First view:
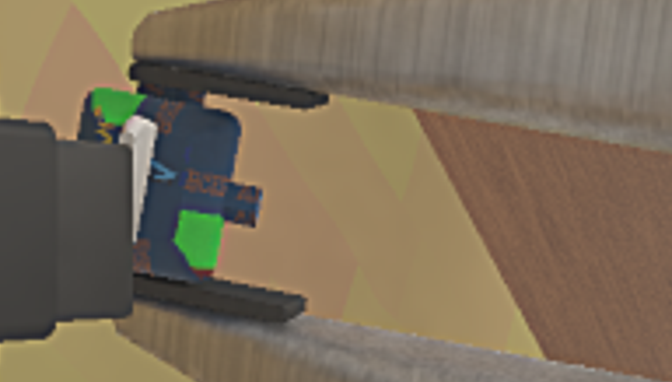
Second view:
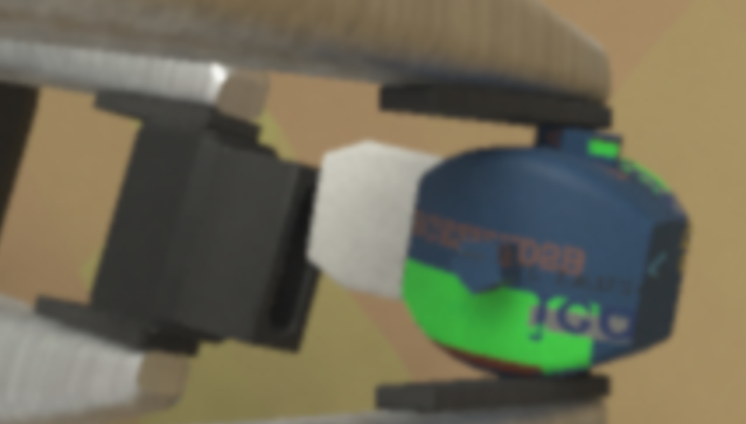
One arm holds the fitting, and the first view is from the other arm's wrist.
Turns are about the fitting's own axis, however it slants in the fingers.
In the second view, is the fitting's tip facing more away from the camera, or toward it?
Away
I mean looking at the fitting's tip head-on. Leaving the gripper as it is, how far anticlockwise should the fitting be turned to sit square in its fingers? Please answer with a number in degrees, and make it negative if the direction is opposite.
4
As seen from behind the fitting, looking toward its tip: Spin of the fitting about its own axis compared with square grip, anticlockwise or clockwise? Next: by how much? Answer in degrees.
4° anticlockwise
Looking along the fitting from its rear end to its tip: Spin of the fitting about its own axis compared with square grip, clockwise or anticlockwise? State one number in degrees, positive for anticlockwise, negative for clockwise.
4
